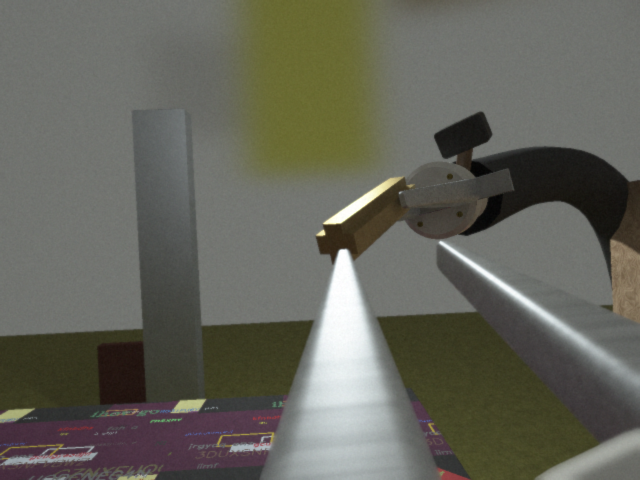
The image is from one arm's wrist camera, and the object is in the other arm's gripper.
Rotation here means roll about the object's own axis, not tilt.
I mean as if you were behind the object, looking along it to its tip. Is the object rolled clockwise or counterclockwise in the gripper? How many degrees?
9.7° counterclockwise

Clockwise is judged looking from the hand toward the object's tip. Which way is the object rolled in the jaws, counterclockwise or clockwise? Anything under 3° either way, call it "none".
counterclockwise
